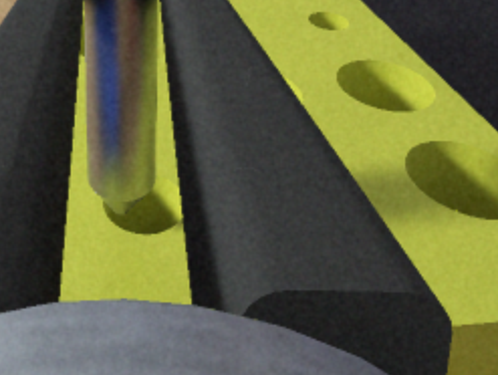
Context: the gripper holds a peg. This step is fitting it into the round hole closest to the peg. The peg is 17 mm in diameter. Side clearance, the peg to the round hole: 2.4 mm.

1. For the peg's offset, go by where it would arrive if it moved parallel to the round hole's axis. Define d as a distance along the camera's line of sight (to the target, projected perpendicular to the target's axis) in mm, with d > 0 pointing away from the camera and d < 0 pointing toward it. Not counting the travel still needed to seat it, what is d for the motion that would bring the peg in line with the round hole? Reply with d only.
9.0

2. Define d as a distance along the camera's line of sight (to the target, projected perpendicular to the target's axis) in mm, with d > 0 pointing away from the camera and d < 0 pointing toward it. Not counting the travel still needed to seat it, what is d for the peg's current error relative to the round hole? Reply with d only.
-9.0

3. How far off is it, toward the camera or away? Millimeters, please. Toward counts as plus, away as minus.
+9.0 mm

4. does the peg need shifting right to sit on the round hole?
yes

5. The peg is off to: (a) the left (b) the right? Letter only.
a

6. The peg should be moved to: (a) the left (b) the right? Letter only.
b
